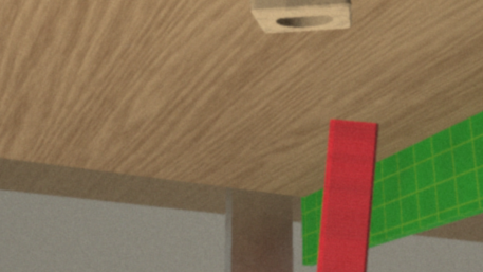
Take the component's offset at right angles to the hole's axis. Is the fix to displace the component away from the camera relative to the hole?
No

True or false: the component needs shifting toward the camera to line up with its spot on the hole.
True

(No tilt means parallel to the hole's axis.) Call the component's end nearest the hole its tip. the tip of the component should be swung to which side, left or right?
left

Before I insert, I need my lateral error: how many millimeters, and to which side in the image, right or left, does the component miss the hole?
7.6 mm, right

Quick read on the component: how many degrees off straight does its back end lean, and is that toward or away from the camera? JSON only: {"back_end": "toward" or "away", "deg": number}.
{"back_end": "away", "deg": 3}
